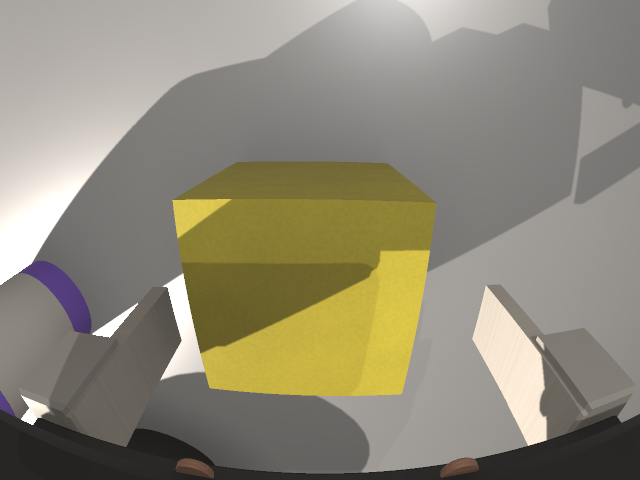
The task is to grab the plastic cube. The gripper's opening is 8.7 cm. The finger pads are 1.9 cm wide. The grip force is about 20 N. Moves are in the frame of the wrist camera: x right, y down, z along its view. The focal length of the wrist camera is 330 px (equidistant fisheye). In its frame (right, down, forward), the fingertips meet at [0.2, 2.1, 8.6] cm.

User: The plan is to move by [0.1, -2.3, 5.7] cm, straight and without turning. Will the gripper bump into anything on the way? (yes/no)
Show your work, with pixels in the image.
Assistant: Path of the gripper's tip: [326, 318] to [326, 236]
Height above the table: 3.8 cm to -2.3 cm
After 3.5 cm, the body of the gripper hits the plastic cube at [415, 333].
Answer: yes
